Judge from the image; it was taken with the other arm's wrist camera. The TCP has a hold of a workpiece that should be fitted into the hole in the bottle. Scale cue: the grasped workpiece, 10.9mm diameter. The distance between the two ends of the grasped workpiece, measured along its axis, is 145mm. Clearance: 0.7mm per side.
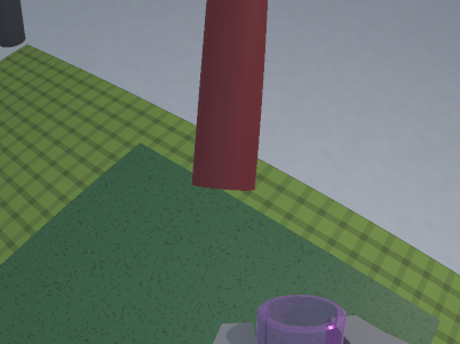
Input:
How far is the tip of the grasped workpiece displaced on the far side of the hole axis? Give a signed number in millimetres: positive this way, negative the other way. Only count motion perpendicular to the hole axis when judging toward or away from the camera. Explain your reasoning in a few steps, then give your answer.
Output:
Tip at [223, 186], hole at [301, 310]
Gap along the axis ≈ 20.1 mm
Pushed straight in, it lands at [224, 295]
Its miss has a component of 13.5 px away from the camera
Scale that way ≈ 2.24 px/mm
Offset = 13.5 / 2.24 = 6.0 mm
=> +6.0
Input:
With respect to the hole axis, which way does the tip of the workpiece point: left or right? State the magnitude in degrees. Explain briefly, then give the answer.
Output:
Tip at [223, 186]
30 mm back along its center line: [236, 18]
If it were straight, that would be at [219, 16]
The difference has a component of 16.1 px right
At about 5.69 px/mm, that's 16.1 / 5.69 = 2.8 mm
Its back end leans asin(2.8 / 30) = 5° that way, so its tip points left
=> left, 5°
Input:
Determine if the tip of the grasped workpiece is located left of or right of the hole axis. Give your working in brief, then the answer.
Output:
Tip at [223, 186], hole at [301, 310]
Gap along the axis ≈ 20.1 mm
Pushed straight in, it lands at [224, 295]
Its miss has a component of 78.1 px left
Scale that way ≈ 5.7 px/mm
Offset = 78.1 / 5.7 = 13.7 mm
=> left
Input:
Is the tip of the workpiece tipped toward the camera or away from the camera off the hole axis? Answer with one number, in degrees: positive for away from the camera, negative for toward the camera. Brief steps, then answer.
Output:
If it were straight, the workpiece would be seen about 83° from end-on
It's seen about 86° from end-on
Its back end leans 86 - 83 = 3° away from the camera, so its tip points toward the camera
=> -3
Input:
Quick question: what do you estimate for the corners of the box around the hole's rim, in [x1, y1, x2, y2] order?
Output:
[265, 296, 337, 326]
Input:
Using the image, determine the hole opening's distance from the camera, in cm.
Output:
6.9 cm
